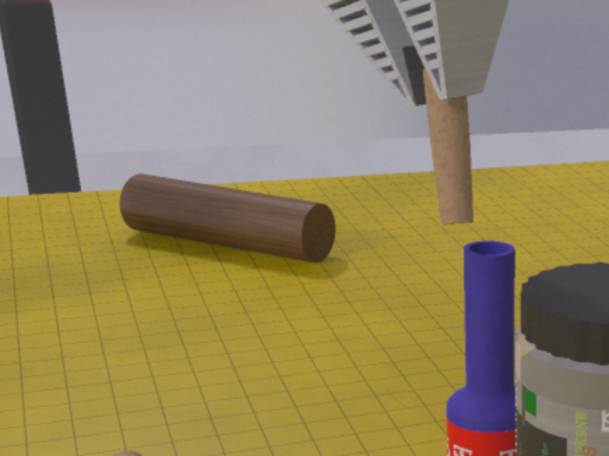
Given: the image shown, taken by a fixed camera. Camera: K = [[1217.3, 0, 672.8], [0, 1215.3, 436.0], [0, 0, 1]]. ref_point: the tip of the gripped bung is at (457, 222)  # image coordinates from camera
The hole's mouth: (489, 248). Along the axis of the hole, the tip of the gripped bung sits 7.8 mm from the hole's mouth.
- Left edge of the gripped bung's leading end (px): (441, 223)
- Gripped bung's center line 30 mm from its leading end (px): (448, 123)
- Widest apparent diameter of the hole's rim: 41 px
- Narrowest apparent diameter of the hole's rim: 12 px
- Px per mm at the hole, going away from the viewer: 1.0
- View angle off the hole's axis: 72 degrees
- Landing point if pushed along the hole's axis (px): (457, 247)
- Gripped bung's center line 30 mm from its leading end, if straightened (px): (455, 125)

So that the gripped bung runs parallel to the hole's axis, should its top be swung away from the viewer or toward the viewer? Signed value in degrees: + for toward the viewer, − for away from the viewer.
18

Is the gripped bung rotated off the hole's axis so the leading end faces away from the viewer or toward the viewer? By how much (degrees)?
Toward, 18 degrees

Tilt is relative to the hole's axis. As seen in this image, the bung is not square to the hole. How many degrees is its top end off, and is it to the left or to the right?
4 degrees, to the left

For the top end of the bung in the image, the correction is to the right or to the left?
right

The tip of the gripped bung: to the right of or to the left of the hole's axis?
Left
